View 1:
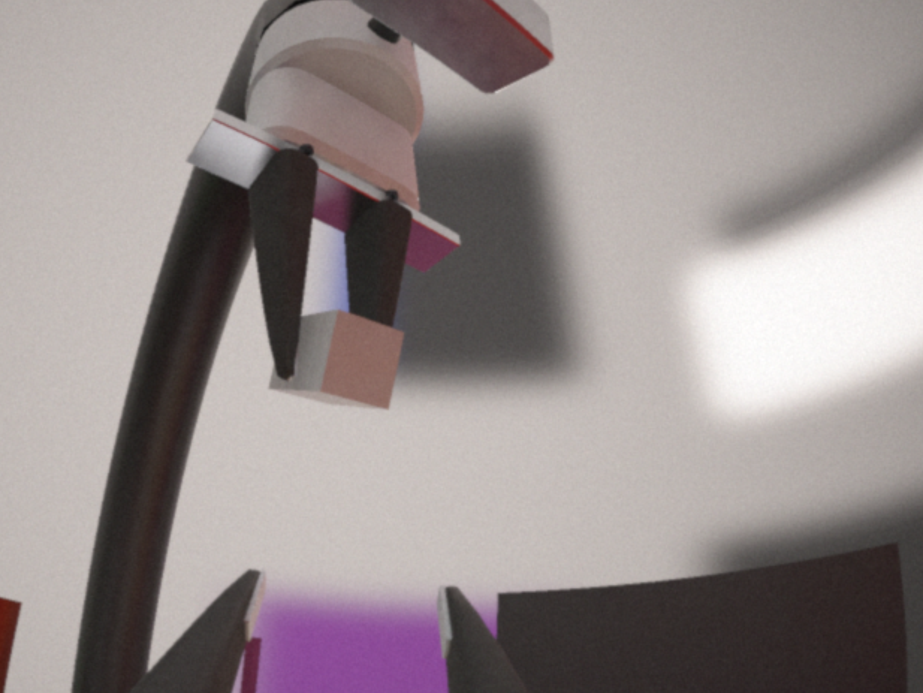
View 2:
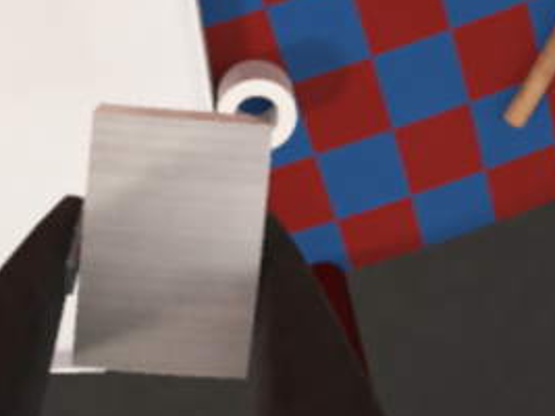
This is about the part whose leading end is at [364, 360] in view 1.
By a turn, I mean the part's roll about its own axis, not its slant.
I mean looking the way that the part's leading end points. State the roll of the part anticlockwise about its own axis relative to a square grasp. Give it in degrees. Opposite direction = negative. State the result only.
-3.3
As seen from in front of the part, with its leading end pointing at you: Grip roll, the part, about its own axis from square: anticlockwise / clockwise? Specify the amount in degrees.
Anticlockwise, 3.3 deg
